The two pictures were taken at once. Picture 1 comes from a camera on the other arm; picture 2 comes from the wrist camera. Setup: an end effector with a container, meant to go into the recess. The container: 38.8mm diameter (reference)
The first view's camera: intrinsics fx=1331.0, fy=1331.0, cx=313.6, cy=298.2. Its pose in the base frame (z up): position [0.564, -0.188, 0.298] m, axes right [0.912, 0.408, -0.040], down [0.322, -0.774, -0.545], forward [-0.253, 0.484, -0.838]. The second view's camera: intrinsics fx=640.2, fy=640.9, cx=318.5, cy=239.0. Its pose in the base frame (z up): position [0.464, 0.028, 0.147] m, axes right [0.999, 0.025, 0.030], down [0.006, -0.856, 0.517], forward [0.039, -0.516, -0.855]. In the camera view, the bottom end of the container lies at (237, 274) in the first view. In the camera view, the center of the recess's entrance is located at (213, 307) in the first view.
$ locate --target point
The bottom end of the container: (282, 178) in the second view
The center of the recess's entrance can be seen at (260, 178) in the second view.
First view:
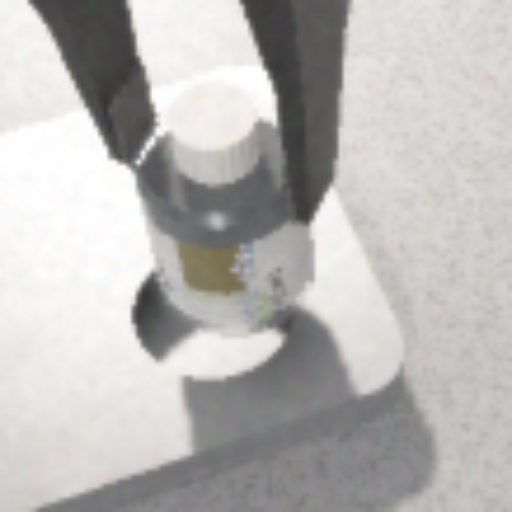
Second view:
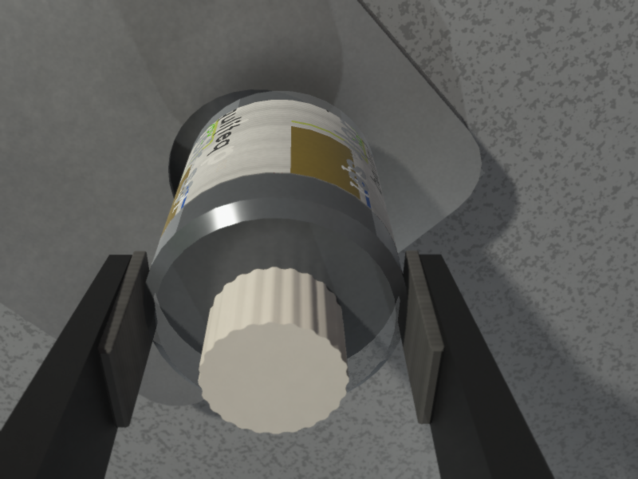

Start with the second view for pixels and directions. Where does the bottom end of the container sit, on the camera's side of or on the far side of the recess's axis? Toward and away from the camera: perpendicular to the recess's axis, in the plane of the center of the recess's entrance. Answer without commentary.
Camera's side
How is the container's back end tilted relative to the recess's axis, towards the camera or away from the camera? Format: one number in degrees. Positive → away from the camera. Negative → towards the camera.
0
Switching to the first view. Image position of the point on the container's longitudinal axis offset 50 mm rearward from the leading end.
(217, 144)
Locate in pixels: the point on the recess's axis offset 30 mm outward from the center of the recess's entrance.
(200, 238)
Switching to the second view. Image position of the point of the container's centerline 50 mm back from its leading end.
(276, 330)
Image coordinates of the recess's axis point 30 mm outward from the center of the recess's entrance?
(252, 247)
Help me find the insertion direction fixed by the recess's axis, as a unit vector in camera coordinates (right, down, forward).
[-0.03, -0.52, 0.86]
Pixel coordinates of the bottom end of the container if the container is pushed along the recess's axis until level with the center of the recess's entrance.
(283, 157)
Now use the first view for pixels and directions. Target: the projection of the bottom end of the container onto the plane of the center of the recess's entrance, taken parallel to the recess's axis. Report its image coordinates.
(241, 297)
